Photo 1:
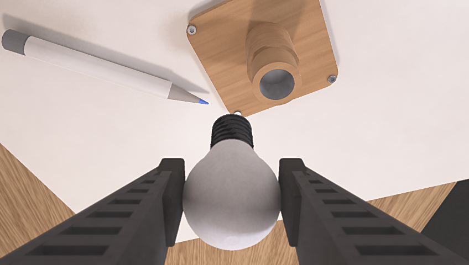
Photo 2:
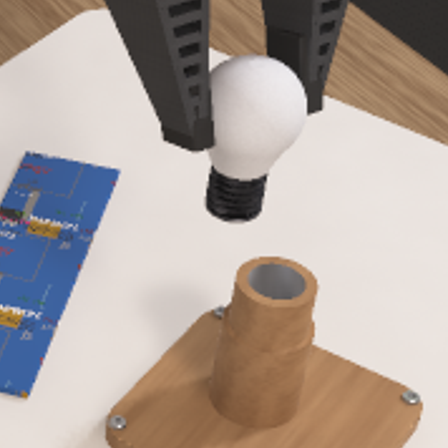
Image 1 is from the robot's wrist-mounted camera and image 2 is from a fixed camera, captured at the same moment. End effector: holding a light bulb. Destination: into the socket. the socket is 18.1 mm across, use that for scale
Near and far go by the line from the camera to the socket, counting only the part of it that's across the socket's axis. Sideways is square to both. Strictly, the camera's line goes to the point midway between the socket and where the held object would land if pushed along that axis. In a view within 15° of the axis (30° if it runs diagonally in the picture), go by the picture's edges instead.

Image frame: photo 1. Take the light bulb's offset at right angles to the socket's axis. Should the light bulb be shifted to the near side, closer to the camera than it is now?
No
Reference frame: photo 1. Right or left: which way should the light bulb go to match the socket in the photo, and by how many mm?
Right, 23 mm
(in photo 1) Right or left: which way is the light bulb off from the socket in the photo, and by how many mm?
Left, 23 mm
